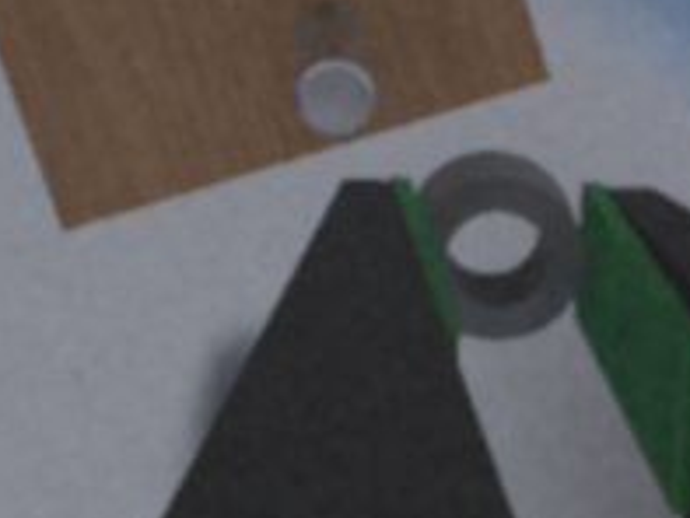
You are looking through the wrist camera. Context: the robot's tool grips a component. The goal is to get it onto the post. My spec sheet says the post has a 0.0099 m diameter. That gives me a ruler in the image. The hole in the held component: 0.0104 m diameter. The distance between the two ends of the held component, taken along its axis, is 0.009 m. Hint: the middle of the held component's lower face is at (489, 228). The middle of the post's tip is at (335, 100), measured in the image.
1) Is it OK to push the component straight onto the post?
No. Swing the component's tail end 3° to the right, pivoting on its leading end. Shift the component 13.4 mm to the left and 9.9 mm nearer to the camera. Then slide it straight on.
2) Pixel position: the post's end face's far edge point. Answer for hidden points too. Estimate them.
(344, 132)
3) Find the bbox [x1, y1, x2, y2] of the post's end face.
[300, 66, 370, 133]
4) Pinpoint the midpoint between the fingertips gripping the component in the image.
(492, 246)
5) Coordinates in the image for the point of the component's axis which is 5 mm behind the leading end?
(493, 246)
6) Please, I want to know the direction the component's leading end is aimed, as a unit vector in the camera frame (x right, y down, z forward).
[0.08, -0.19, 0.98]
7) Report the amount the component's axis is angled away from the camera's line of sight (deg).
22
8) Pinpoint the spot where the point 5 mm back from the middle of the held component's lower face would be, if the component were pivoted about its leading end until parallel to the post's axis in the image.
(496, 246)
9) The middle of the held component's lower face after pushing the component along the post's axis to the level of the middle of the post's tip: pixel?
(459, 147)
